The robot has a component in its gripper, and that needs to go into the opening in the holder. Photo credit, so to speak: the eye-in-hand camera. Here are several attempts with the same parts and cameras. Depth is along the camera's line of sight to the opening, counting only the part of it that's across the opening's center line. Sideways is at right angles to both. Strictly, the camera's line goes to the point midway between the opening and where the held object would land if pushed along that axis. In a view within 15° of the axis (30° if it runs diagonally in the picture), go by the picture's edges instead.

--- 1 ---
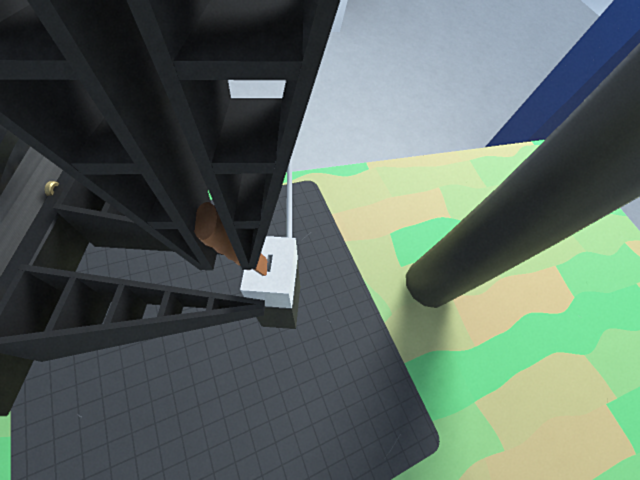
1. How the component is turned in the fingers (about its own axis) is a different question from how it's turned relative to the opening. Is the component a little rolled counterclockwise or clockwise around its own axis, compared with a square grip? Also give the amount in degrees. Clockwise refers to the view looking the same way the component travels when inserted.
0.8° counterclockwise
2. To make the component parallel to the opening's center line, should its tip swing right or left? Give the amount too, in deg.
11.4° left
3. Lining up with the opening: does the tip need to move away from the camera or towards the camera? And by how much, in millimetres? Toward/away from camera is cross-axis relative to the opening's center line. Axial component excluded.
5.3 mm away
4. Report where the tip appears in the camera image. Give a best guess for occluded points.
(265, 268)
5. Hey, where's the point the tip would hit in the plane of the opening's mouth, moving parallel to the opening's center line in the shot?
(269, 280)

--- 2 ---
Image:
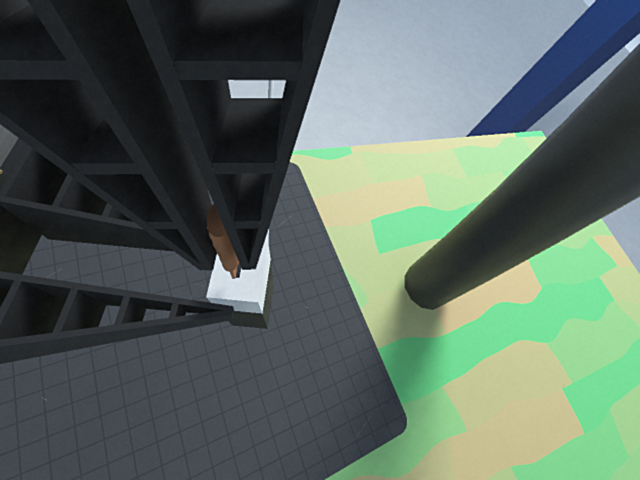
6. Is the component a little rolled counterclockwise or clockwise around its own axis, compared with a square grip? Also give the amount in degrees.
2.3° clockwise
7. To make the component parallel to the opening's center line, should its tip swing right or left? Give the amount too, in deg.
2.1° right
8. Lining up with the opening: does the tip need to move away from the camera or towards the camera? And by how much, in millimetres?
2.1 mm away
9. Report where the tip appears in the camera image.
(235, 270)
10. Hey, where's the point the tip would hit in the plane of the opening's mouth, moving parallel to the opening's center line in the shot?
(237, 276)

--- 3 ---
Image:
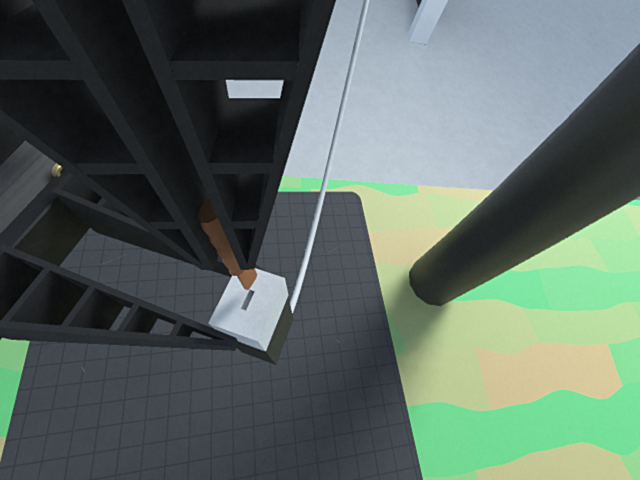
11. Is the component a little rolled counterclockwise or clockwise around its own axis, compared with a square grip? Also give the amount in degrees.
27.7° clockwise
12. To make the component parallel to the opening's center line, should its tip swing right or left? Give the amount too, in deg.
0.5° left
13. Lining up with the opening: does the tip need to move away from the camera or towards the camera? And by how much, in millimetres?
2.1 mm towards
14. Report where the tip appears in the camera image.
(251, 283)
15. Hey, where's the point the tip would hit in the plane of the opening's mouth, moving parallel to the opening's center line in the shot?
(254, 288)

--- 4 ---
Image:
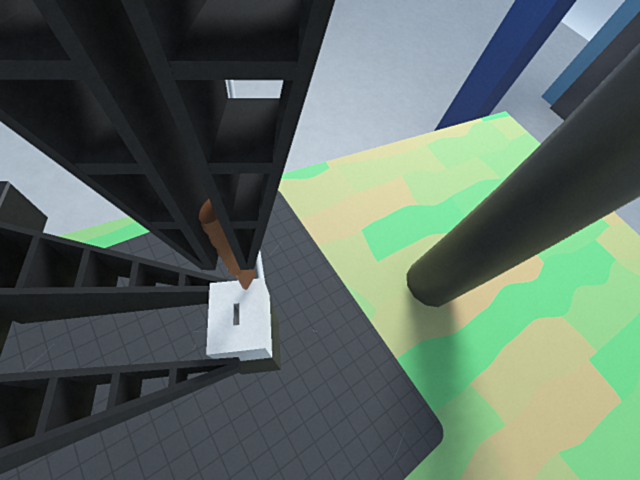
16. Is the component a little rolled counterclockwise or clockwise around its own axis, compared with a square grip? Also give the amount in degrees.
25.9° clockwise
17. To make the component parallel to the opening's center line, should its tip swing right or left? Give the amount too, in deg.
0.0°
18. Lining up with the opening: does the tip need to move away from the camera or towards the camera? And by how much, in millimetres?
5.0 mm towards
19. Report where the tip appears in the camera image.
(250, 282)
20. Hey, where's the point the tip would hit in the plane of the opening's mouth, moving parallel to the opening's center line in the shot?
(250, 283)

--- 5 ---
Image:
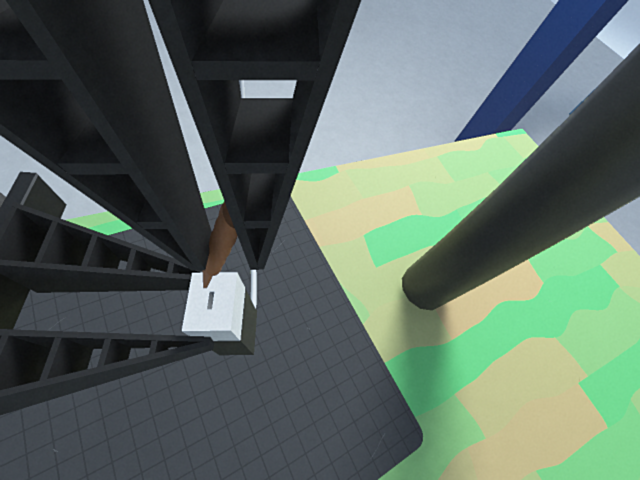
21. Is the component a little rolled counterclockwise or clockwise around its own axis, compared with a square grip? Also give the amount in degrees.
10.5° counterclockwise
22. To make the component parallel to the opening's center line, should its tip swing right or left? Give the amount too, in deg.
24.1° right
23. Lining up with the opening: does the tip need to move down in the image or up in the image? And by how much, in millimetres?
0.2 mm up
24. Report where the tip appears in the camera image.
(203, 281)
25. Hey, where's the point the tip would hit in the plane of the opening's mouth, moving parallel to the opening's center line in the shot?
(219, 300)

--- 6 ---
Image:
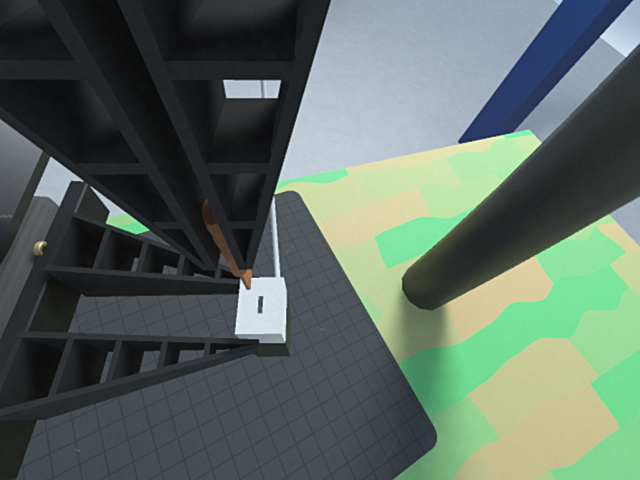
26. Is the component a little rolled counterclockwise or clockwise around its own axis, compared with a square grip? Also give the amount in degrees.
0.0°
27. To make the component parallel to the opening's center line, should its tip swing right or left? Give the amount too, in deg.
0.0°
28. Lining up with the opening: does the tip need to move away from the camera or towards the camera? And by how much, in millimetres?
0.0 mm
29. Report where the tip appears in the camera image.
(250, 282)
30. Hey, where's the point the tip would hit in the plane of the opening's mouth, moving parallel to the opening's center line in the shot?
(260, 304)

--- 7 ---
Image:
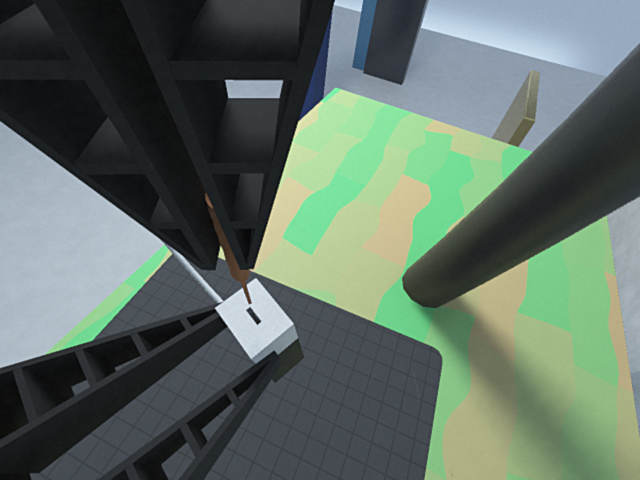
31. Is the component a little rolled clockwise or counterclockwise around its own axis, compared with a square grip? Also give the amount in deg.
24.3° counterclockwise
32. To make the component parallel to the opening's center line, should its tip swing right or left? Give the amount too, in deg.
6.9° right
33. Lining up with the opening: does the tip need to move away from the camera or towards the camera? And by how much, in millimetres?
1.3 mm towards
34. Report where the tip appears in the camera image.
(248, 298)
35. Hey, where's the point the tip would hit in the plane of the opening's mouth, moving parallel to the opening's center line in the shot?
(254, 309)

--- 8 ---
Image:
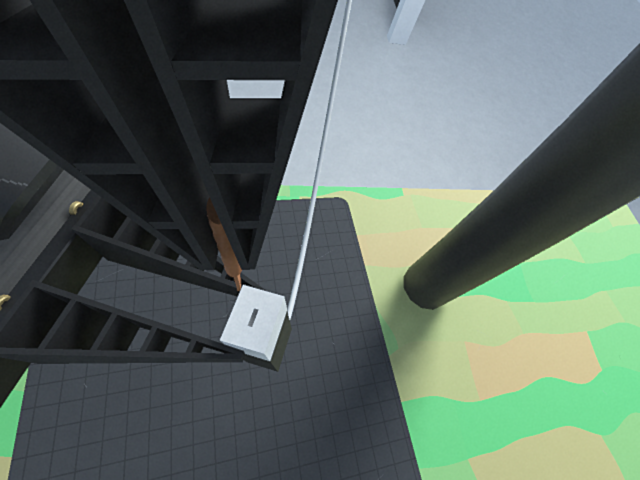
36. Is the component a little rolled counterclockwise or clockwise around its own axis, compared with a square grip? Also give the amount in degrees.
9.6° counterclockwise
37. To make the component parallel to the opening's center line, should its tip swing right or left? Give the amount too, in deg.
4.9° right
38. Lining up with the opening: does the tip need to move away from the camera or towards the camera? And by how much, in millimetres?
3.7 mm towards
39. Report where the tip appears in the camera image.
(239, 283)
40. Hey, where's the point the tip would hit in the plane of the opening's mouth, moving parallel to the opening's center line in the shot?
(251, 305)
